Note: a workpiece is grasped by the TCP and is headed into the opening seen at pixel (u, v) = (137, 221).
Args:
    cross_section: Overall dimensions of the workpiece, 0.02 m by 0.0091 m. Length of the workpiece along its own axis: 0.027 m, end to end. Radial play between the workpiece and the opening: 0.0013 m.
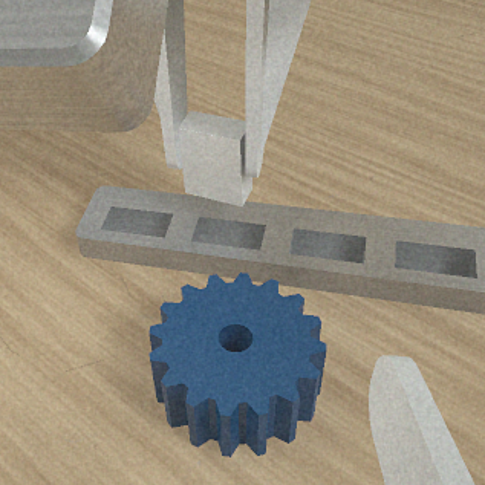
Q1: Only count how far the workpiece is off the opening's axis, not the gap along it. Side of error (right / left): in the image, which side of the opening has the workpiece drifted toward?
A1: Right
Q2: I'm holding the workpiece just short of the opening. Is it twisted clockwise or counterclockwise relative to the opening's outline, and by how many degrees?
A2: Clockwise, 11 degrees.
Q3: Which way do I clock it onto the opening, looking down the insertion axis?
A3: Counterclockwise
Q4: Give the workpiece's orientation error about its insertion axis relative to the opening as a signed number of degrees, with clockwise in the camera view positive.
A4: 11°
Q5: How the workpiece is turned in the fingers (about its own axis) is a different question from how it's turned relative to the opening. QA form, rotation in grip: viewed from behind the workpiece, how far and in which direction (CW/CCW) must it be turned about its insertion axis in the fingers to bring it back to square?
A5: 11° CCW
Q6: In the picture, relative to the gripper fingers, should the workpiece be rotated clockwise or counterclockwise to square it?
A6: It should be rotated counterclockwise.
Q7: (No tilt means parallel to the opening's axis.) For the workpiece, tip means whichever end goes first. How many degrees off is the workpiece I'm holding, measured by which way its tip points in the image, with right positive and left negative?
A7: 2°
